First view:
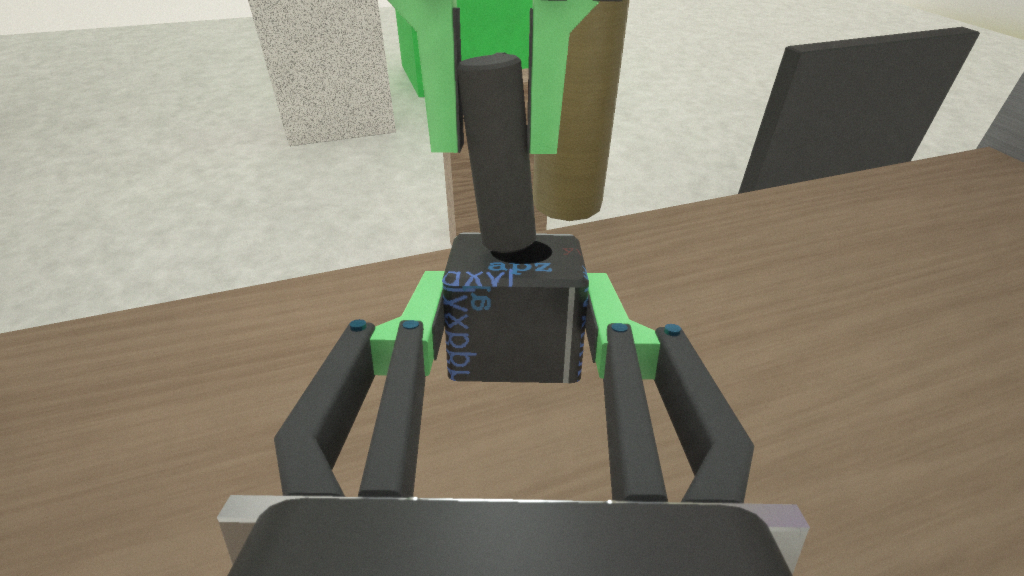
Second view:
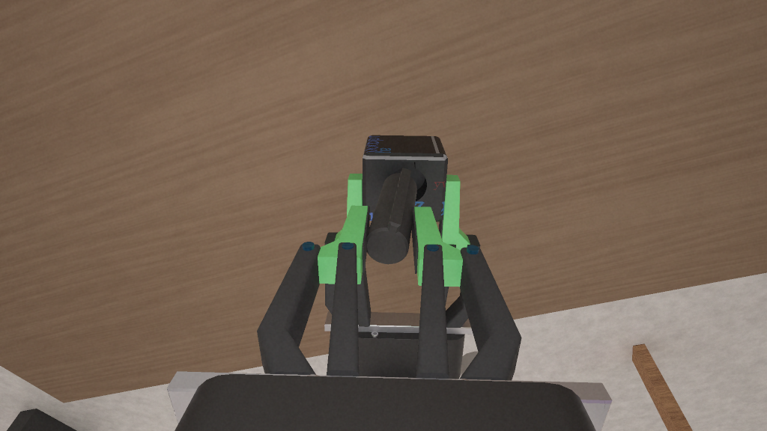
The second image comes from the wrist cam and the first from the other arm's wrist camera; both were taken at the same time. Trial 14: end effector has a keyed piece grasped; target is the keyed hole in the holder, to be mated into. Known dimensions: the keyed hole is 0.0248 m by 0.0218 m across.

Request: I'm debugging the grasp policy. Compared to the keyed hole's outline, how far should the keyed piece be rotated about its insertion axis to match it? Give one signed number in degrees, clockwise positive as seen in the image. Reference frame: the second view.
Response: -16.4°
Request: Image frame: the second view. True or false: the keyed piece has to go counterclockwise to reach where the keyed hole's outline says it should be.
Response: True.
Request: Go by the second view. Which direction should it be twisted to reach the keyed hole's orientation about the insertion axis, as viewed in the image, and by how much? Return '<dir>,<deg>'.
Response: counterclockwise,16.4
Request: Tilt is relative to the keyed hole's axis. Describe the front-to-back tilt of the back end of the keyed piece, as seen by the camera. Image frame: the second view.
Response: Leaning away from the camera
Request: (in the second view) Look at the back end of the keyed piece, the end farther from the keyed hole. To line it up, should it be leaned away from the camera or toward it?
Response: Toward it
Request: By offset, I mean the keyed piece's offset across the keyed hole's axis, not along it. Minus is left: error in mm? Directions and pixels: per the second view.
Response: -4.3 mm
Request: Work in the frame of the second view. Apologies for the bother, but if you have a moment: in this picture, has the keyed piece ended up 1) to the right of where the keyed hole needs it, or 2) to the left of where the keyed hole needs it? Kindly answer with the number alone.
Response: 2
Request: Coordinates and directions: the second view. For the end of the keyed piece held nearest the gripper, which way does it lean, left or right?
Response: left
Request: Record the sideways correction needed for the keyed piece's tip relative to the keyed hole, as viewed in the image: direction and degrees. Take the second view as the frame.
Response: Left, 6.6°
